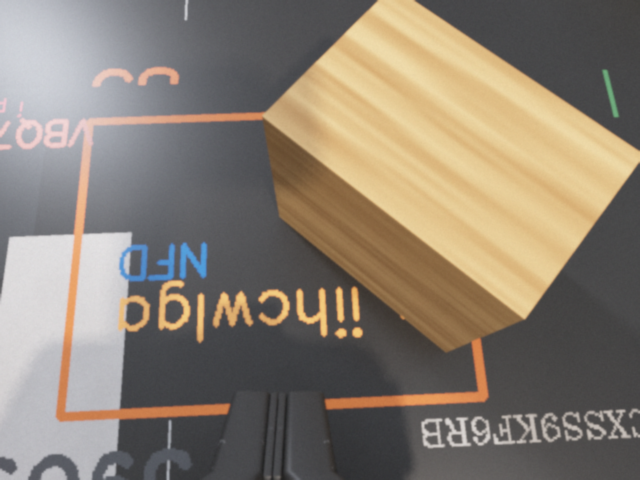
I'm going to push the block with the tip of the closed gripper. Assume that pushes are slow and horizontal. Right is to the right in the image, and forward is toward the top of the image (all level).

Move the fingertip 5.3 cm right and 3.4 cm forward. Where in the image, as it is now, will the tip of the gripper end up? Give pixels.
[520, 264]

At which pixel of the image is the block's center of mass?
[422, 192]

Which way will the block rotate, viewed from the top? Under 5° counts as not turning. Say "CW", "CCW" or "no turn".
CCW
